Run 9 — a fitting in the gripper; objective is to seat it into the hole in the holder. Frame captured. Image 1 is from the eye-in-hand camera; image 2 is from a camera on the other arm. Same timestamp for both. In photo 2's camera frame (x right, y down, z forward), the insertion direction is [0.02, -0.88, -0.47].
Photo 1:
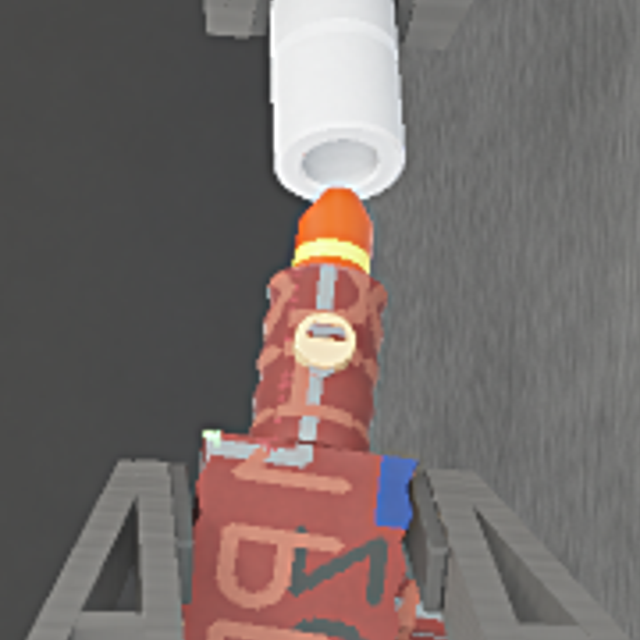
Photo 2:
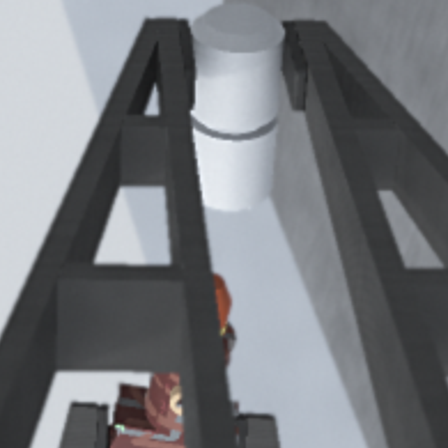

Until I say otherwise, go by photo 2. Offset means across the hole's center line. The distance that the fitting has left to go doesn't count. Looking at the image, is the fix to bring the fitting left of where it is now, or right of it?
The fix is to bring it right.
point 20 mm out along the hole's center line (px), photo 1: (350,355)
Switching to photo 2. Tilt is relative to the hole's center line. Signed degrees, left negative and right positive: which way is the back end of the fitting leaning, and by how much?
-8°
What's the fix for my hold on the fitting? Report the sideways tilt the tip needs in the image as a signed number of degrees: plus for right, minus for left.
-8°
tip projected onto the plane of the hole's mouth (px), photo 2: (217,220)
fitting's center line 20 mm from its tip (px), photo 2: (184,388)
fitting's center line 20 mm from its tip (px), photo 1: (313,410)
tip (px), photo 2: (213,280)
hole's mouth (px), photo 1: (340,165)
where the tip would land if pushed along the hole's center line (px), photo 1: (335,109)
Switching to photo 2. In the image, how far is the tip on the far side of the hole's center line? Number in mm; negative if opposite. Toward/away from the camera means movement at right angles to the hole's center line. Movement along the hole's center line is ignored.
-7.5
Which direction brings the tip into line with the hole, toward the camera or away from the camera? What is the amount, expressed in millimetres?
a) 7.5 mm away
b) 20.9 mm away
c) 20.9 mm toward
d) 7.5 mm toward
a
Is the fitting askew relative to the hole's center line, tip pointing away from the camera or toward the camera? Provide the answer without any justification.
toward
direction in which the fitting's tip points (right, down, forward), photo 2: [0.14, -0.81, -0.57]
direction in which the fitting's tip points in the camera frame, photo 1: [0.16, -0.90, 0.40]
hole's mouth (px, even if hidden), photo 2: (226,186)
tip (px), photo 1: (340,196)
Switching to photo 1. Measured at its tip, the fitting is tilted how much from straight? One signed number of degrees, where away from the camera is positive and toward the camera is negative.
-5°
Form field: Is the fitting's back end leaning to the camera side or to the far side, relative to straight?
The back end leans 5° to the far side.
